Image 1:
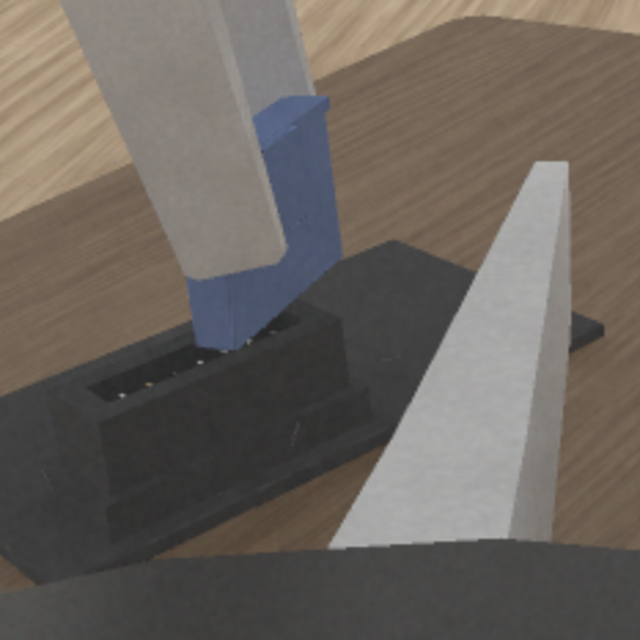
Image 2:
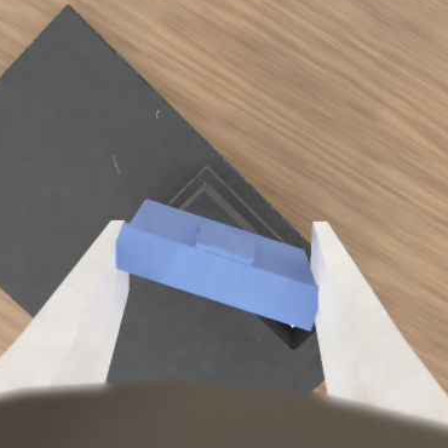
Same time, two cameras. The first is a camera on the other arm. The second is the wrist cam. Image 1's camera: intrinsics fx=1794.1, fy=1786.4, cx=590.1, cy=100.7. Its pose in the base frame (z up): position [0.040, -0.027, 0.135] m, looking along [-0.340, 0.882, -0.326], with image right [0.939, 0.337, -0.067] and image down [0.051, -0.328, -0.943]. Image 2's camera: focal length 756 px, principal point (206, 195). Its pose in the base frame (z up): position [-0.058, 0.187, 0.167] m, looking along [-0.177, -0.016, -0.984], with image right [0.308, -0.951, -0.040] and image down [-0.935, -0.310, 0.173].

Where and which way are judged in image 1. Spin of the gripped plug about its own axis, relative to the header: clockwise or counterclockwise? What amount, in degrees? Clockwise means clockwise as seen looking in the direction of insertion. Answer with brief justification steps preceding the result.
Across its leading end, its midline runs from (253, 298) to (293, 302)
Matched to the header, that would run from (260, 293) to (286, 306)
So it's rolled about 27° counterclockwise
=> counterclockwise, 27 degrees

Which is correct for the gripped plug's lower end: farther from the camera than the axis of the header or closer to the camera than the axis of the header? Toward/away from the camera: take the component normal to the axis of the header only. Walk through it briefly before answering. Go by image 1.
Image 1: leading end at (273, 300), header at (198, 353)
Image 2: leading end at (220, 240), header at (249, 285)
Let g be the gap along the axis, d the offset away from image 1's camera, and s the offset to the right in image 1
s ≈ 11.6 mm
In image 1 it looks 5.7 mm out along the axis: 0.9 g + 0.43 d - 0.01 s = 5.7
In image 2 it looks -5.1 mm across the axis (right is positive): -0.98 d - 0.21 s = -5.1
Solving: g = 5.2 mm, d = 2.7 mm
=> farther

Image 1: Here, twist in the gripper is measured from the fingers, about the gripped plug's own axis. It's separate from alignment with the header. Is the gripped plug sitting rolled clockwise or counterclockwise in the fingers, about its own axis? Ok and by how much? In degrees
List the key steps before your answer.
Across its leading end, its midline runs from (253, 298) to (293, 302)
Square in the fingers, that would run from (250, 301) to (296, 298)
So it's rolled about 18° clockwise
=> clockwise, 18 degrees

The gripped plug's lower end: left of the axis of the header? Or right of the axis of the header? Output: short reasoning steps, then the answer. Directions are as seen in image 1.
Leading end at (273, 300), header at (198, 353)
Gap along the axis ≈ 5.2 mm
Pushed straight in, it lands at (277, 331)
Its miss has a component of 81.7 px right
Scale that way ≈ 7.03 px/mm
Offset = 81.7 / 7.03 = 11.6 mm
=> right
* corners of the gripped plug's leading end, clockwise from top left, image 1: (194, 347), (306, 253), (344, 256), (236, 352)
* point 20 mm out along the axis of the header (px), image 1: (178, 226)
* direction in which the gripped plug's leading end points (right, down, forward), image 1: [0.07, 0.94, 0.33]
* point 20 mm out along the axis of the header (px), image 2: (251, 318)
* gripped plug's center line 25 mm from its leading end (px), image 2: (217, 276)
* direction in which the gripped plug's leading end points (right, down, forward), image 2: [0.04, -0.17, 0.98]
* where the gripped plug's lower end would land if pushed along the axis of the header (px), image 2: (220, 234)
